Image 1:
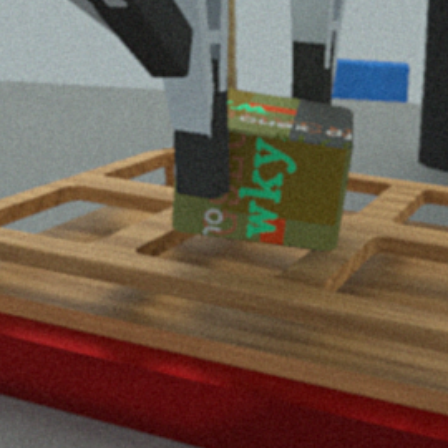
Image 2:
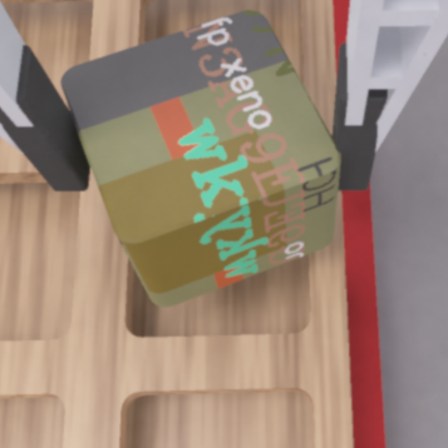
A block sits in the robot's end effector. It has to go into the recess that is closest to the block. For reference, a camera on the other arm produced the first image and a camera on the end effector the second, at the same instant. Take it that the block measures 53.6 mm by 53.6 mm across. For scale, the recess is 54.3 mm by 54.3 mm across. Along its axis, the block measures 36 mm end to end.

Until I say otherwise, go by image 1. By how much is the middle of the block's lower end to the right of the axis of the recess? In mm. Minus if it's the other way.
8.2

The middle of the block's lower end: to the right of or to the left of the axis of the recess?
Right

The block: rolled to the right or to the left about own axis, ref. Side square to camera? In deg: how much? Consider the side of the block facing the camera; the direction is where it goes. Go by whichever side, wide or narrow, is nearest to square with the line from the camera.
4° left

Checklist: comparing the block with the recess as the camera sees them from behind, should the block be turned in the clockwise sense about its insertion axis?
Yes

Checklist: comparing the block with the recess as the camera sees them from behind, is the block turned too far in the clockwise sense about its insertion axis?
No

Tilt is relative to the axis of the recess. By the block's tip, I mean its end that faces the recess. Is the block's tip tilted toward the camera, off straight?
No.

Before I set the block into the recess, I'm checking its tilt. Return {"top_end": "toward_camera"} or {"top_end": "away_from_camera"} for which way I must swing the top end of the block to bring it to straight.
{"top_end": "away_from_camera"}

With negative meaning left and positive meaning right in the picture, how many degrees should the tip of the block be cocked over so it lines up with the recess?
6°

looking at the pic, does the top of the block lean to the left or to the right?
right

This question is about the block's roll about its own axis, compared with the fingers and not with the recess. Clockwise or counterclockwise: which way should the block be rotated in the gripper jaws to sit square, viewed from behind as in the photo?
Clockwise

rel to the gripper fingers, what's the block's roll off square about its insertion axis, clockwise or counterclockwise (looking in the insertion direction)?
counterclockwise

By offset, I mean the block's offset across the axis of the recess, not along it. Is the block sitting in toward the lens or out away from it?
in
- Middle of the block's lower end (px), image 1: (263, 212)
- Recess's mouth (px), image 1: (240, 239)
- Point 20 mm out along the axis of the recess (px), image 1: (239, 187)
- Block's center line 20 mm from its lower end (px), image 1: (269, 159)
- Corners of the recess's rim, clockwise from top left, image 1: (128, 252), (215, 207), (337, 228), (272, 280)
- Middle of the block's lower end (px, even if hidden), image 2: (215, 200)
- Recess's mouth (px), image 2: (218, 247)
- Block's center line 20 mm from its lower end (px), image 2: (205, 157)
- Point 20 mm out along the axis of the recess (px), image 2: (208, 221)
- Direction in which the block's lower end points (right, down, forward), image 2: [0.02, 0.38, 0.93]
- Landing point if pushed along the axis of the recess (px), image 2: (220, 217)
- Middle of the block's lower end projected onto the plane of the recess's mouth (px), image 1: (263, 244)
